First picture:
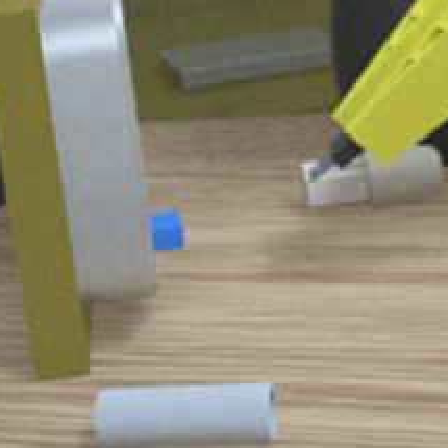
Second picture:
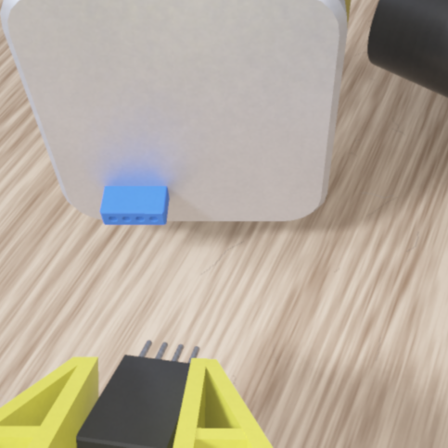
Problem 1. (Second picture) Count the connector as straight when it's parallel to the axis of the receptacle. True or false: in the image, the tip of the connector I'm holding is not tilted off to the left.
True

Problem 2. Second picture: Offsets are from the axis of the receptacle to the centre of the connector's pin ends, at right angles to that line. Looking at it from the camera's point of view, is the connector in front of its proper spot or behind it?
front

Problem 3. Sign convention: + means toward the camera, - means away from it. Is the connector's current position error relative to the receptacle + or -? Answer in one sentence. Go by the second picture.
The error is +.

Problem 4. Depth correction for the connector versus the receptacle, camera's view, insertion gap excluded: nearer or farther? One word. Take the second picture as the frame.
farther

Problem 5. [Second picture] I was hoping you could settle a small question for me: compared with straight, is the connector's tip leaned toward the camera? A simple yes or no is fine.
No

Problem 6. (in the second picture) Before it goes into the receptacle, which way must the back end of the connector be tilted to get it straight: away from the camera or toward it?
The back end must be tilted 33° away from the camera.

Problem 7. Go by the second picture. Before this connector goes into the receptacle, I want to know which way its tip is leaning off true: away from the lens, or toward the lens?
Away from the lens

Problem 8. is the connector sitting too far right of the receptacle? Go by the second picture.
yes

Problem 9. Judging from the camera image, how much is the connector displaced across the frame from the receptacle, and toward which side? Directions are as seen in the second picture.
9 mm toward the right

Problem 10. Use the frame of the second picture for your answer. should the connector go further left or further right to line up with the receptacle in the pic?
further left
